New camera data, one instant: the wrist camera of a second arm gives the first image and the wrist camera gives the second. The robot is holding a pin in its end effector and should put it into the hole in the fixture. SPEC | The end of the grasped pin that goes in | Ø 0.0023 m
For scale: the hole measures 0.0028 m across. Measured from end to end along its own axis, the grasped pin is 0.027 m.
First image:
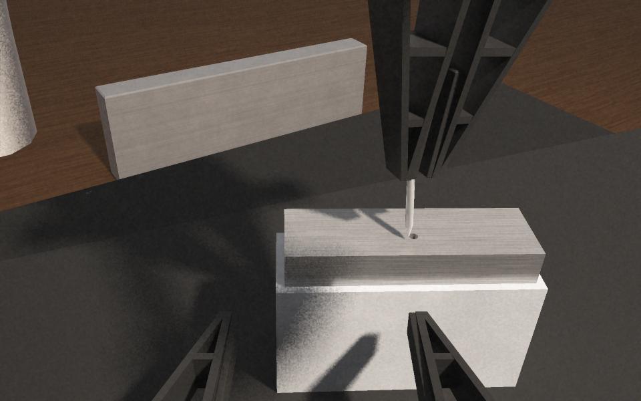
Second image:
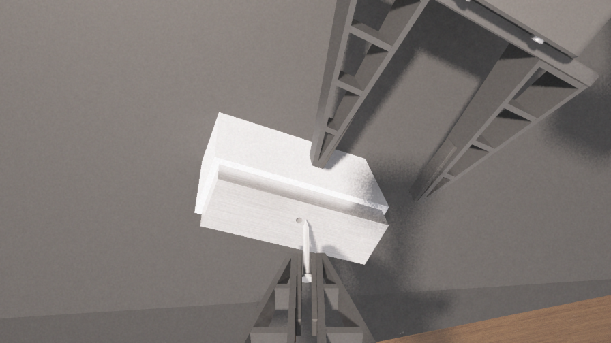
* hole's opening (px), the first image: [413, 236]
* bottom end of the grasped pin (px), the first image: [408, 235]
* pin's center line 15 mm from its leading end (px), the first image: [410, 186]
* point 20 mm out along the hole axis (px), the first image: [422, 179]
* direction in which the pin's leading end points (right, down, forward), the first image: [0.00, 0.97, 0.26]
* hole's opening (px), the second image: [299, 220]
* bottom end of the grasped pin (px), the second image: [305, 220]
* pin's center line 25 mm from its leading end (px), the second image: [306, 275]
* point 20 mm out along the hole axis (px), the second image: [305, 252]
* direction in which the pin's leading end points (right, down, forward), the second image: [-0.01, -0.75, 0.66]
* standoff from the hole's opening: 1.6 mm
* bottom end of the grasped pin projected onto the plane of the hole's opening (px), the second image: [305, 217]
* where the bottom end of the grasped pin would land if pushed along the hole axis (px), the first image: [408, 240]
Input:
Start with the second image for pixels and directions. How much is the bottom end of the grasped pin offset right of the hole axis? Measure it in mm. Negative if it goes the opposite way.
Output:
2.7
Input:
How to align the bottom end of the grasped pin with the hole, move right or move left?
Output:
left
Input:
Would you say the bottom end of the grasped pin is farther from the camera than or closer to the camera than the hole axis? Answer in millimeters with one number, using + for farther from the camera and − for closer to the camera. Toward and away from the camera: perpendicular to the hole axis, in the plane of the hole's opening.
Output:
-0.6
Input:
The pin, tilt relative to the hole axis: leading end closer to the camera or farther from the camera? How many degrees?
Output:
closer, 17 degrees
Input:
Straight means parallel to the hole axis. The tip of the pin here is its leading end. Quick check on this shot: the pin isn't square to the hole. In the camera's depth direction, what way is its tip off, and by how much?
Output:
Toward the camera, 17°
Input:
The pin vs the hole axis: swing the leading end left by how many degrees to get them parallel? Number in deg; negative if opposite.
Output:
9
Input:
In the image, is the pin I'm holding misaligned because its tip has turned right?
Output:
Yes
